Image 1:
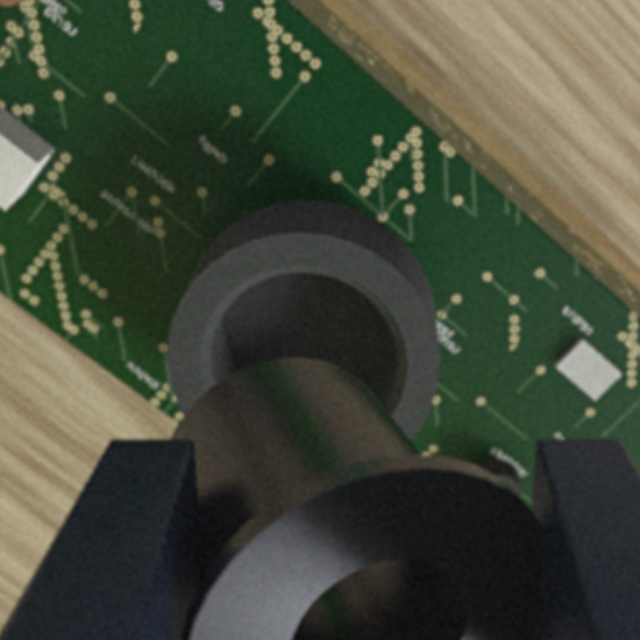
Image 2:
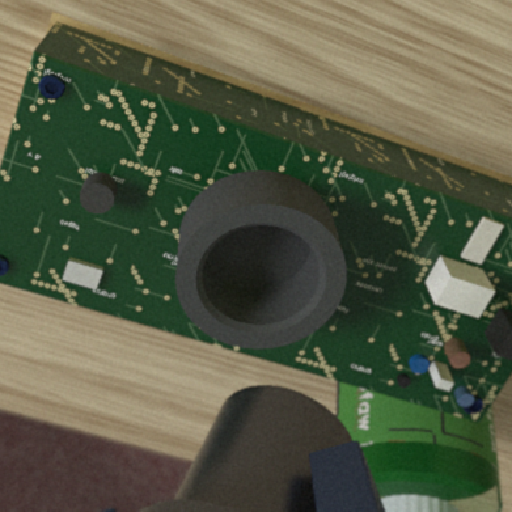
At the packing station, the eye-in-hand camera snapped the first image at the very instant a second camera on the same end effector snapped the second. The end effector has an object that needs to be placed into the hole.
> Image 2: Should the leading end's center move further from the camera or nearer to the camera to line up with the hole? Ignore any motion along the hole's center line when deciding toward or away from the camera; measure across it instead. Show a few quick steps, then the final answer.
Image 2: leading end at x=285, y=442, hole at x=261, y=279
Image 1: leading end at x=279, y=465, hole at x=303, y=366
Let g be the gap along the axis, d the offset away from image 2's camera, and s the offset to the right in image 2
s ≈ 1.2 mm
In image 2 it looks 25.6 mm out along the axis: 0.57 g + 0.83 d - 0.01 s = 25.6
In image 1 it looks 9.9 mm out along the axis: 0.39 g - 0.92 d - 0.07 s = 9.9
Solving: g = 37.6 mm, d = 5.1 mm
Answer: Nearer
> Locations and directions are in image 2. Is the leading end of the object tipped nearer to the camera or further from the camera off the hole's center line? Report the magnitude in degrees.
0°
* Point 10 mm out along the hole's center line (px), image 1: x=298, y=398
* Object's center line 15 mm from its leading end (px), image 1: x=330, y=552
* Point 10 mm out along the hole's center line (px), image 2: x=264, y=310
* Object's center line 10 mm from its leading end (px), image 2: x=265, y=494
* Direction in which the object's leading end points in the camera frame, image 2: [0.34, -0.41, 0.85]
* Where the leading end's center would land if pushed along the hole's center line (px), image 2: x=269, y=300
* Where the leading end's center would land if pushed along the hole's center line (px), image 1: x=302, y=326
